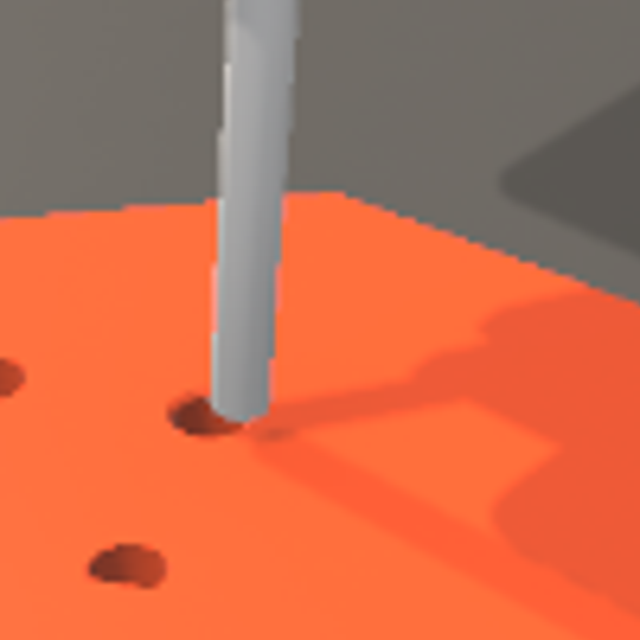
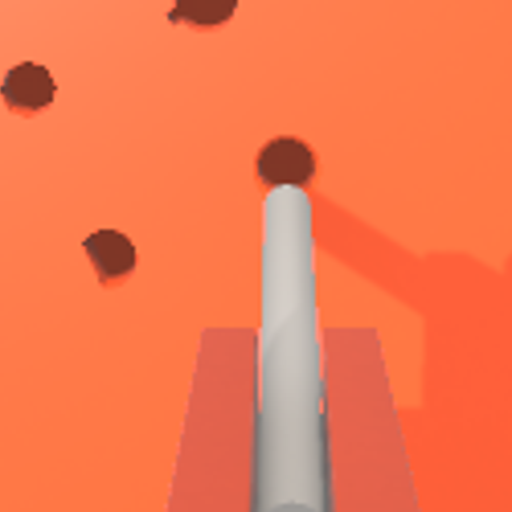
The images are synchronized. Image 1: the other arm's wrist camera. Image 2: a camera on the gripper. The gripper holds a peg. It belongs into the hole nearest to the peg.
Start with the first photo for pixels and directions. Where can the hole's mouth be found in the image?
(210, 411)
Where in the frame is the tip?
(239, 402)
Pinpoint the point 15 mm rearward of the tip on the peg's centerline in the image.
(250, 216)
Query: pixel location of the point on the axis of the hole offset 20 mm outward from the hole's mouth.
(200, 154)
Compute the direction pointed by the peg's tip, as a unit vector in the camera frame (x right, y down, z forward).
[-0.02, 0.72, 0.70]
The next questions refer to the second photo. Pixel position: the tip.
(287, 208)
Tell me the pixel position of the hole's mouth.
(287, 169)
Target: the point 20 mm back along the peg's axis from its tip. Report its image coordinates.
(289, 312)
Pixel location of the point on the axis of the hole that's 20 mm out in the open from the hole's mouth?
(287, 240)
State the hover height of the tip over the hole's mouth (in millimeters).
2
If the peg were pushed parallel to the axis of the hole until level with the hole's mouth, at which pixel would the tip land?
(287, 201)
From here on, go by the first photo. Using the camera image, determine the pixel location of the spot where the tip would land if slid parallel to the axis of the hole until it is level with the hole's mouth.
(240, 426)
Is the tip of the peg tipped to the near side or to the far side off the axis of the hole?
Far side
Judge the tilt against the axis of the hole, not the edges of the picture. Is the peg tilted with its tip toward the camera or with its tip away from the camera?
It's tilted 3° with its tip away from the camera.
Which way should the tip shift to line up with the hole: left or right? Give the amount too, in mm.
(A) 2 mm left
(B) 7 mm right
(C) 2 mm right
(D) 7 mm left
A
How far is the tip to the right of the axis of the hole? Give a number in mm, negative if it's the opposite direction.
2
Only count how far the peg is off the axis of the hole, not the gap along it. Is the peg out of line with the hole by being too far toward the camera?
Yes
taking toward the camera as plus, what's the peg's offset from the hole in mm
+2 mm
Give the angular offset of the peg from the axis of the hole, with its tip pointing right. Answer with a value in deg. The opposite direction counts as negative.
-4
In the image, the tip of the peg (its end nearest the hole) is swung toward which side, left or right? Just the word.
left
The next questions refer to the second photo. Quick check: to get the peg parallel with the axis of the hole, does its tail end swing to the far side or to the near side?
Near side
